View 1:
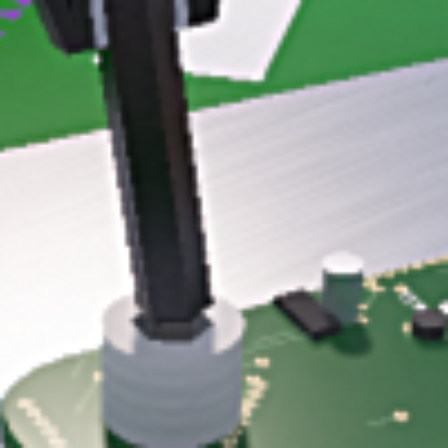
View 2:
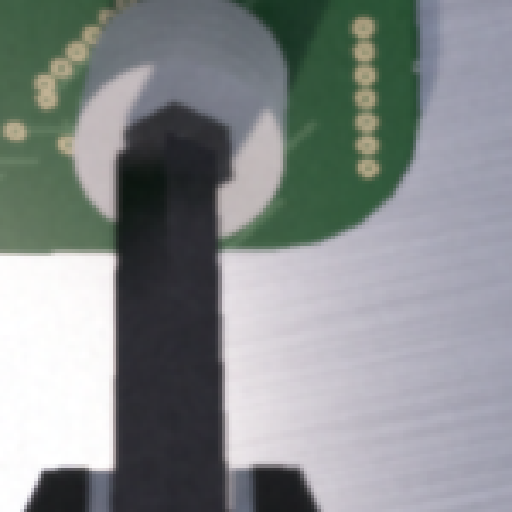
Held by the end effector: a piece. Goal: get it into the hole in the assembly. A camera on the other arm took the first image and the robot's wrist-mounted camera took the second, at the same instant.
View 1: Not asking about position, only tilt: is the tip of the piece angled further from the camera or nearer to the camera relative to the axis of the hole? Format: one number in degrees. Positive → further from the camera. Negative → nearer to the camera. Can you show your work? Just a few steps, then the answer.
If it were straight, the piece would be seen about 59° from end-on
It's seen about 67° from end-on
Its rear end leans 67 - 59 = 8° further from the camera, so its tip points nearer to the camera
Answer: -8

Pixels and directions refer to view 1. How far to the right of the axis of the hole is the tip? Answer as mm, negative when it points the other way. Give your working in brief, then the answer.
Tip at [176, 310], hole at [171, 322]
Gap along the axis ≈ 0.8 mm
Pushed straight in, it lands at [175, 317]
Its miss has a component of 4.0 px to the right
Scale that way ≈ 9.45 px/mm
Offset = 4.0 / 9.45 = 0.4 mm
Answer: 0.4

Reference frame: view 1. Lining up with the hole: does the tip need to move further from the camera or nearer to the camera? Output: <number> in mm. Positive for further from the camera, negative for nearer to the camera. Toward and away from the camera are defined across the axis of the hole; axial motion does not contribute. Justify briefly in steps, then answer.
View 1: tip at [176, 310], hole at [171, 322]
View 2: tip at [166, 169], hole at [178, 154]
Let g be the gap along the axis, d the offset away from view 1's camera, and s the offset to the right in view 1
s ≈ 0.4 mm
In view 1 it looks 1.2 mm out along the axis: 0.85 g + 0.52 d = 1.2
In view 2 it looks 1.2 mm out along the axis: 0.51 g + 0.82 d - 0.26 s = 1.2
Solving: g = 0.7 mm, d = 1.1 mm
Answer: -1.1

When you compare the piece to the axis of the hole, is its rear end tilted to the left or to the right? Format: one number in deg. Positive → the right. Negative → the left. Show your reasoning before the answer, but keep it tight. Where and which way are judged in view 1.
Tip at [176, 310]
30 mm back along its center line: [136, 33]
If it were straight, that would be at [178, 45]
The difference has a component of 43.2 px to the left
At about 10.2 px/mm, that's 43.2 / 10.2 = 4.2 mm
Its rear end leans asin(4.2 / 30) = 8° that way, so its tip points to the right
Answer: -8
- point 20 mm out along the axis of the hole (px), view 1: [173, 151]
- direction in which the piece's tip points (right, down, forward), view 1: [0.11, 0.89, 0.45]
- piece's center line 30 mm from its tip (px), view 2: [169, 490]
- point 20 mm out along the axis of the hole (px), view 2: [158, 311]
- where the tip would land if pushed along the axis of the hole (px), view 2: [167, 163]

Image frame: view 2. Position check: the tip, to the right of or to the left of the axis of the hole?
left
